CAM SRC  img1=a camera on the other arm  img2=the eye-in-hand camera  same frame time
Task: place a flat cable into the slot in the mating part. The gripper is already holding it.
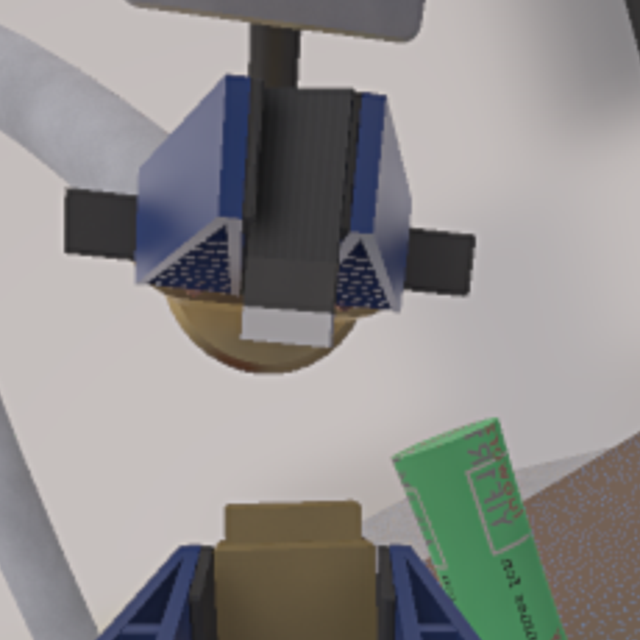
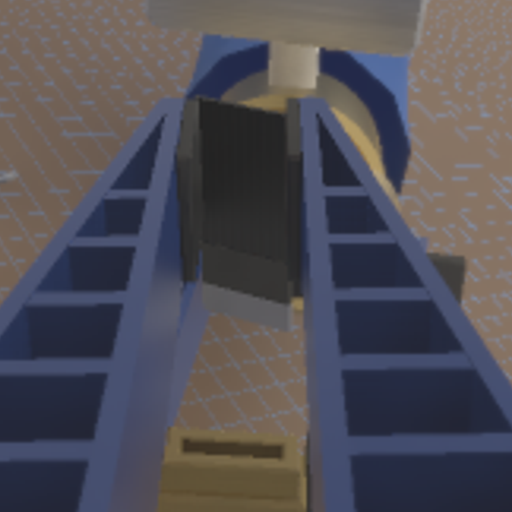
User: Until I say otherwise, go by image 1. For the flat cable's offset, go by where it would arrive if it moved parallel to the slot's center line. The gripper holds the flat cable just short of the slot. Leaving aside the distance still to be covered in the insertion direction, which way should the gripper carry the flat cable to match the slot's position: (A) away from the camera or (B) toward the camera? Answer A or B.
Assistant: A

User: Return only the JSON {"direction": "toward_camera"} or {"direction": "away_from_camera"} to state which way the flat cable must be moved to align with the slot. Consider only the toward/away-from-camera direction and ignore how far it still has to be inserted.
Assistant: {"direction": "away_from_camera"}

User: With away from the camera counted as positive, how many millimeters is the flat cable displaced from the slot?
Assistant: -2.9 mm

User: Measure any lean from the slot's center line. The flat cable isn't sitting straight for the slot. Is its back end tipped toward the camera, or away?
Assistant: Toward

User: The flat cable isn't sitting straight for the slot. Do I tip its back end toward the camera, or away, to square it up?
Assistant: Away

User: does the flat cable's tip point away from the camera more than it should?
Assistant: yes

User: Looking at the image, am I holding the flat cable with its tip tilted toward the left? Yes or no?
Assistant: Yes
